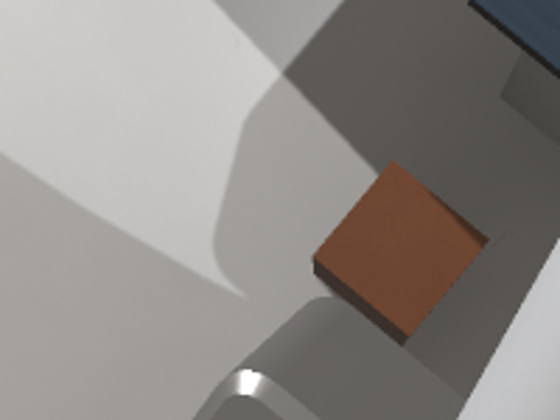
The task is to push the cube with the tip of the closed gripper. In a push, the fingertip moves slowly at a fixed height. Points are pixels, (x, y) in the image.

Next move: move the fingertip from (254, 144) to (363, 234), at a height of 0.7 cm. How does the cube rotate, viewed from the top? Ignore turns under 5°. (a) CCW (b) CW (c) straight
c
